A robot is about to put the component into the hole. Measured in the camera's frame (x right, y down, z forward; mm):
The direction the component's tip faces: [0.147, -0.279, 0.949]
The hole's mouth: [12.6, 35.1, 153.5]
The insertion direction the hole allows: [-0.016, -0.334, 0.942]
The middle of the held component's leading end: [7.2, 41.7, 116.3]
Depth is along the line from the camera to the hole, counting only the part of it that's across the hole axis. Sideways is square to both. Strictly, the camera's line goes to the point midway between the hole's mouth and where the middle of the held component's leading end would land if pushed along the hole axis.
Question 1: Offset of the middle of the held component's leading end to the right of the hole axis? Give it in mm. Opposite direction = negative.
-5.1
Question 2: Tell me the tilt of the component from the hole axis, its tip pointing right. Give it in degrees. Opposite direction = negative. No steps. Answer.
8.8
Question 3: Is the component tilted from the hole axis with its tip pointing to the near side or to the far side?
Far side
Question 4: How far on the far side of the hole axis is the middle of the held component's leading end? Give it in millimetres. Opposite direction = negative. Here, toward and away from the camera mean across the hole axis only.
-7.0
